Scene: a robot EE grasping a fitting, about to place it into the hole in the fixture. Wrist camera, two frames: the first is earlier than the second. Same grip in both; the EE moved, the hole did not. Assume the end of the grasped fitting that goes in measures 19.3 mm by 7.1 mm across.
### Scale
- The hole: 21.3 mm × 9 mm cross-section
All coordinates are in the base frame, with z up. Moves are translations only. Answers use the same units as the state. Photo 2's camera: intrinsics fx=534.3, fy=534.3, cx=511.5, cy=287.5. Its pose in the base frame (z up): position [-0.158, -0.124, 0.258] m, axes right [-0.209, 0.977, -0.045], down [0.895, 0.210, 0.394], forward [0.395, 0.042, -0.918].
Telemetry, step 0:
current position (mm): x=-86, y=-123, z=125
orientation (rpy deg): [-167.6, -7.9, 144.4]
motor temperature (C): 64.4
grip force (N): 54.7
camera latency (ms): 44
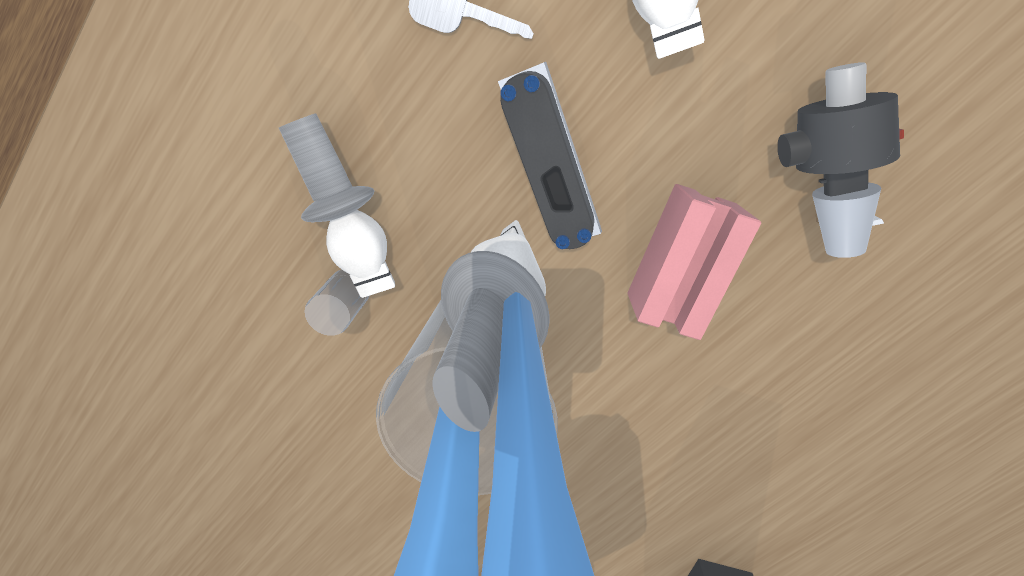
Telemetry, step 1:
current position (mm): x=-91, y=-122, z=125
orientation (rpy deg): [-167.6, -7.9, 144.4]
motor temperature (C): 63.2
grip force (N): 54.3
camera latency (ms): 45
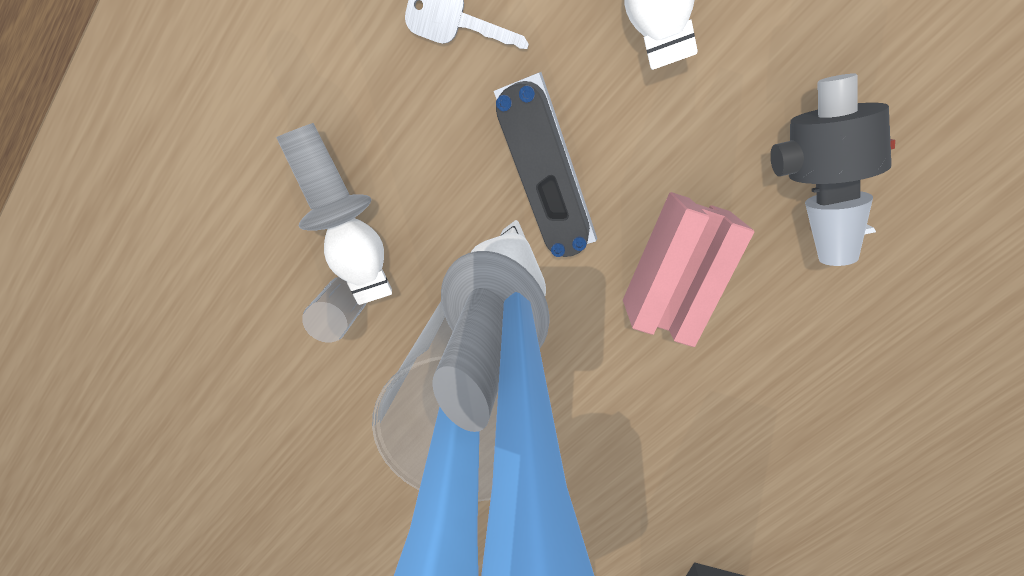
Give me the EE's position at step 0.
x=-86, y=-123, z=125
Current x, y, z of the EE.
x=-91, y=-122, z=125
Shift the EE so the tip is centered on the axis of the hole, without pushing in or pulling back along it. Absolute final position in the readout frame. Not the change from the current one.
x=-90, y=-117, z=126
